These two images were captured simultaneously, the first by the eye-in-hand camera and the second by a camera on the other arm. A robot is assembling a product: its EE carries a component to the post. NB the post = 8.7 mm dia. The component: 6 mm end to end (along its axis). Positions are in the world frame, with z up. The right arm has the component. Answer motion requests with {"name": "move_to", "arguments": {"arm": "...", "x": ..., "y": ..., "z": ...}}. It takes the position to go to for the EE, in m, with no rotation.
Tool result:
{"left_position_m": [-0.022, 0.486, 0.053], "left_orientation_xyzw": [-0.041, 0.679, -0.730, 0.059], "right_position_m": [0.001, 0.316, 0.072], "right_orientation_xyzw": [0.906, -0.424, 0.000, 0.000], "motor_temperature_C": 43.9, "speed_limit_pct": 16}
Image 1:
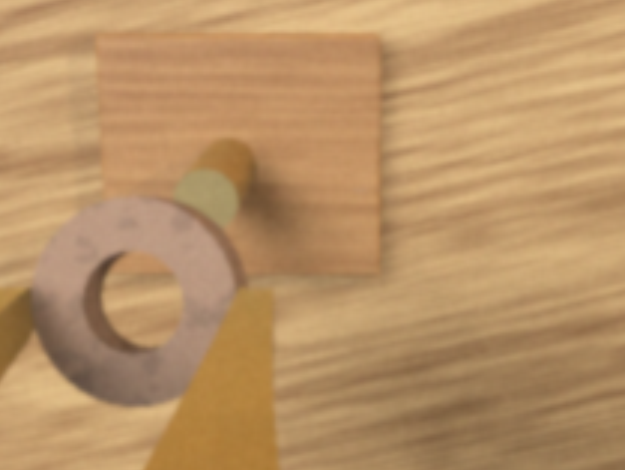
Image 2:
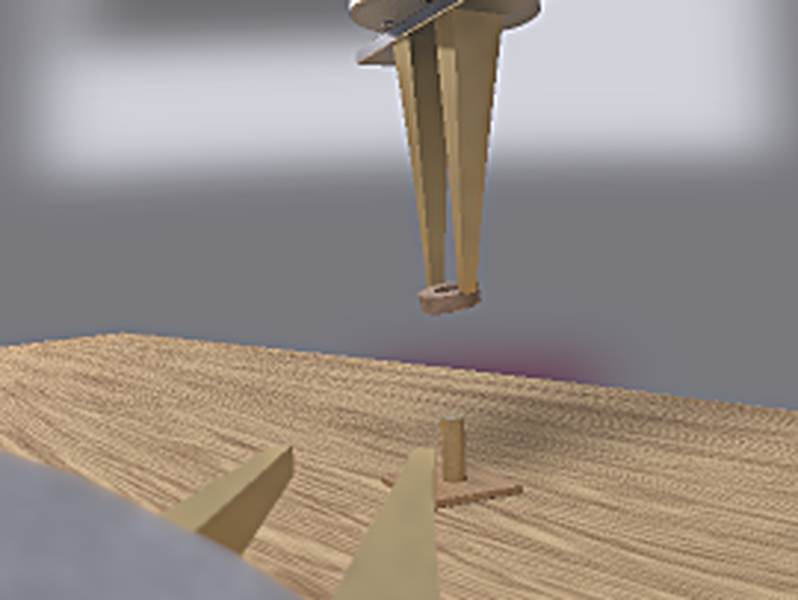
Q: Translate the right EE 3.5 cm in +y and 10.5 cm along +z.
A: {"name": "move_to", "arguments": {"arm": "right", "x": 0.001, "y": 0.351, "z": 0.177}}
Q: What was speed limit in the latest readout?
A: 16%
